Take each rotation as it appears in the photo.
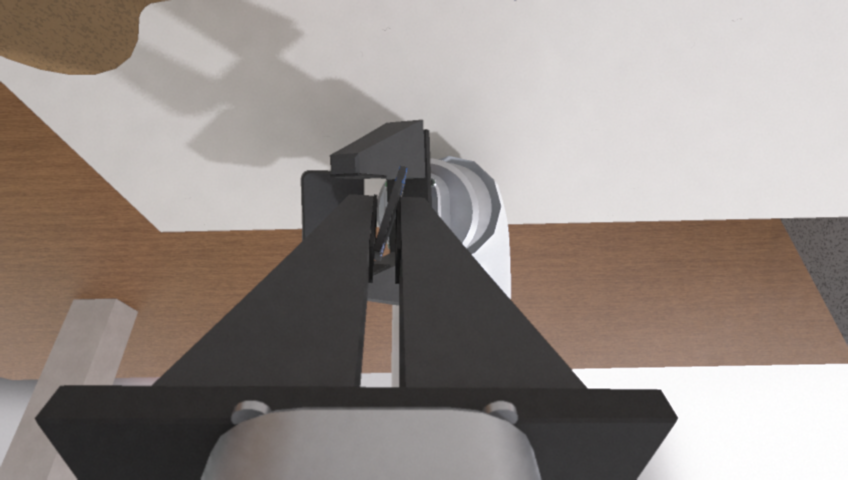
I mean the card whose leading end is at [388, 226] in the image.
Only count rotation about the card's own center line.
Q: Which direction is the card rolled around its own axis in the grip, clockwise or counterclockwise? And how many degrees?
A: 16 deg clockwise

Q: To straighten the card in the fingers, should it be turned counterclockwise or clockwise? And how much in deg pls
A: 16 deg counterclockwise
